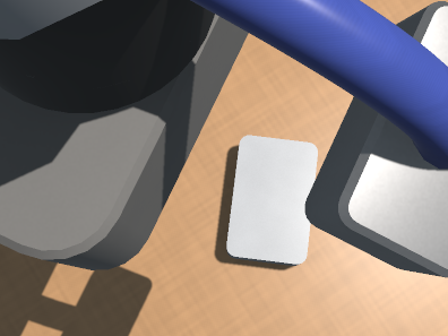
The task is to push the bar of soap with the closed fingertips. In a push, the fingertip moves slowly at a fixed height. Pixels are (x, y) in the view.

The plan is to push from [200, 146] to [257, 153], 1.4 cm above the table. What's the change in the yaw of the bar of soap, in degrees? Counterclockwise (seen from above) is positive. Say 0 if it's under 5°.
-18
